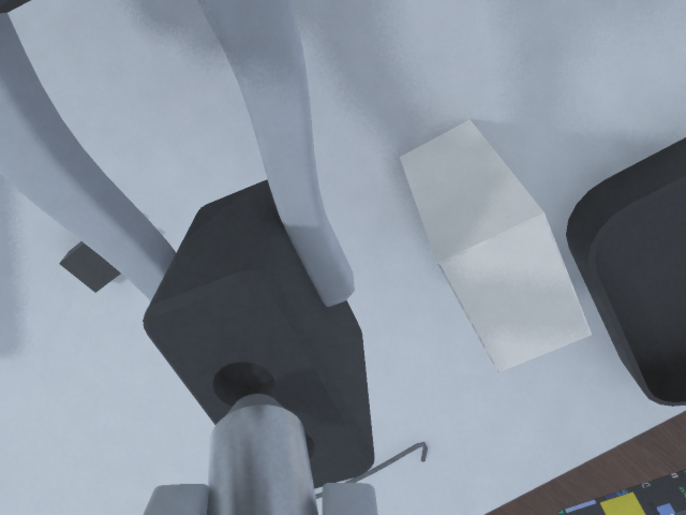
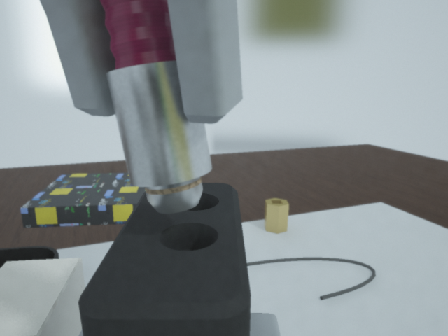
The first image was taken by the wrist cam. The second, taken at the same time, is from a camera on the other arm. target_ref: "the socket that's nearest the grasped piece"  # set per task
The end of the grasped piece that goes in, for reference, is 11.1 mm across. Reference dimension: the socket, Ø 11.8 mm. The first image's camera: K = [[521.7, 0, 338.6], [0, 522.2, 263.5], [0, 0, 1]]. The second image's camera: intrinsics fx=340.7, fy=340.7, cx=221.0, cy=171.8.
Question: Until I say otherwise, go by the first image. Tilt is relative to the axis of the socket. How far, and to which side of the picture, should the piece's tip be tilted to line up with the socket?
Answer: 9° to the right
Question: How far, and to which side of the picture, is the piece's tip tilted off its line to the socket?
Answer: 9° to the left
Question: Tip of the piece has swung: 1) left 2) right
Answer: 1
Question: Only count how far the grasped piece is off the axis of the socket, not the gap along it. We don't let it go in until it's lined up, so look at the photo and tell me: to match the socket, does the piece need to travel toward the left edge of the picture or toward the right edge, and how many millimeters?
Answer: Toward the left edge, 3 mm
